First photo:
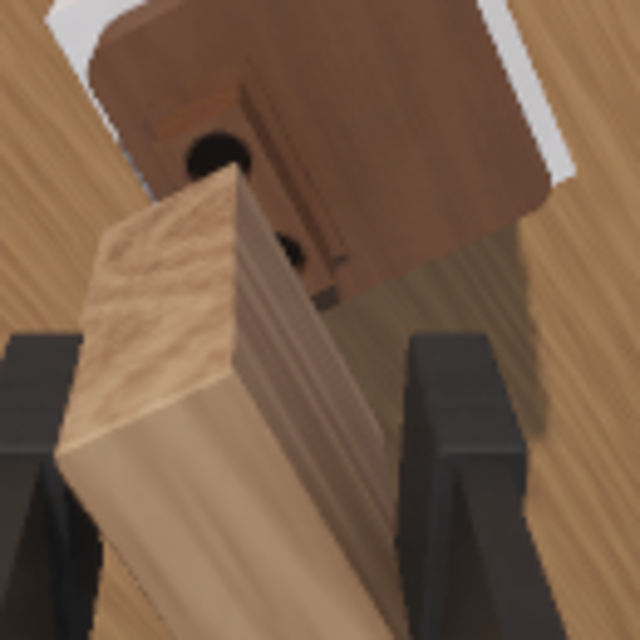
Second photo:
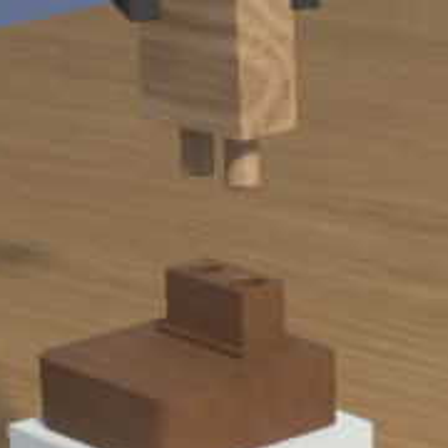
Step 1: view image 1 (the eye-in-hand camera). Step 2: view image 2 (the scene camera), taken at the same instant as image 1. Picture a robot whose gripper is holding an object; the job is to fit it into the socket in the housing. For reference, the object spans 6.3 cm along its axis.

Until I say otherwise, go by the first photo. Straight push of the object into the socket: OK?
Yes. It's lined up and straight, so guide it straight in.
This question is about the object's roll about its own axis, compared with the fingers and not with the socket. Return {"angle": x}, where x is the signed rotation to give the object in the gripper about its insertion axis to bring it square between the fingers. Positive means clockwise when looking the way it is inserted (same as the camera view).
{"angle": 28}
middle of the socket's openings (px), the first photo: x=247, y=218
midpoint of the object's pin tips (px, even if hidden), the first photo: x=247, y=286
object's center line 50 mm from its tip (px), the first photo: x=248, y=503
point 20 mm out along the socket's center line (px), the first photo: x=247, y=274
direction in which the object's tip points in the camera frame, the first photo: [0.00, -0.50, 0.87]
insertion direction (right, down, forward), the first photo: [0.00, -0.50, 0.87]
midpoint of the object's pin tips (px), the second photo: x=220, y=179
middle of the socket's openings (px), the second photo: x=223, y=274
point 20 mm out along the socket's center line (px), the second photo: x=220, y=192
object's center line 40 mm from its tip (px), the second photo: x=213, y=9
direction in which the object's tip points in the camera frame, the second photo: [0.04, 0.92, 0.39]
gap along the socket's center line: 23.3 mm
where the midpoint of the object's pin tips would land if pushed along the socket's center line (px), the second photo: x=223, y=274
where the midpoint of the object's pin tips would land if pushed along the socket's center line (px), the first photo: x=247, y=219
